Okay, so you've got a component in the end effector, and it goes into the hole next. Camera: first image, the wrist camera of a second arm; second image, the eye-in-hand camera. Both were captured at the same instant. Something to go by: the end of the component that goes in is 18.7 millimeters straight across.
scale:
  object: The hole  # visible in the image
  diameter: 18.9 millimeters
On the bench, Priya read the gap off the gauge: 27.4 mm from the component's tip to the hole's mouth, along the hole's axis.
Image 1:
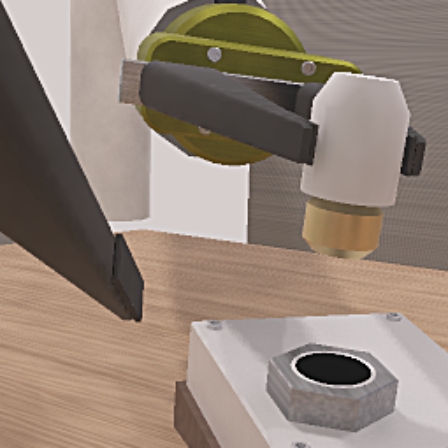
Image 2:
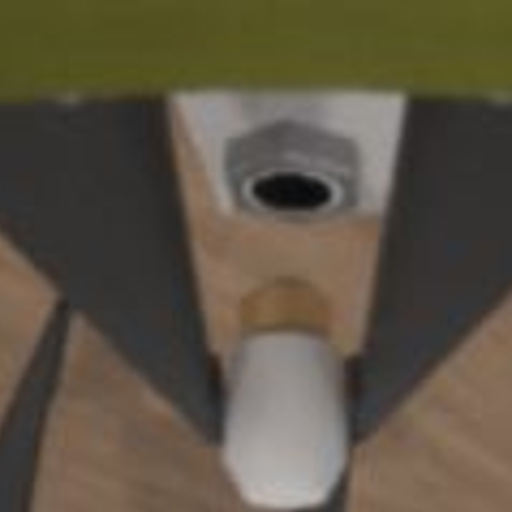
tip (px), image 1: [338, 251]
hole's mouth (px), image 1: [333, 368]
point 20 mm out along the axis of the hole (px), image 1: [343, 292]
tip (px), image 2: [285, 292]
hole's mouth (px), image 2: [292, 192]
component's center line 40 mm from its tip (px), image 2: [285, 486]
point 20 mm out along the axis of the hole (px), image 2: [286, 275]
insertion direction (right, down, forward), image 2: [0.06, -0.96, 0.27]
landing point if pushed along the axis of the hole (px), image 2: [293, 173]
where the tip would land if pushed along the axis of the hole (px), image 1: [325, 354]
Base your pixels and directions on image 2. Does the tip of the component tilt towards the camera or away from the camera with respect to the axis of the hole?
away
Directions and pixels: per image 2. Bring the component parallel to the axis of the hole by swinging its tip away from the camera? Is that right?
no
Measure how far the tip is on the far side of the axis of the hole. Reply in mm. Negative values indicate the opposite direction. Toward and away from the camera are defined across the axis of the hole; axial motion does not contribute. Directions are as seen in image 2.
-8.5
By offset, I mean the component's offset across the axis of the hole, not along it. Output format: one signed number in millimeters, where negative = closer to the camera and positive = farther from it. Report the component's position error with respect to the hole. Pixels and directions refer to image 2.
-8.5
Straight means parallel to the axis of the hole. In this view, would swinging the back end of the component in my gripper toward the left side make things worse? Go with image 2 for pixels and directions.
No
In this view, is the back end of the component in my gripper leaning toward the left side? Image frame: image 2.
No
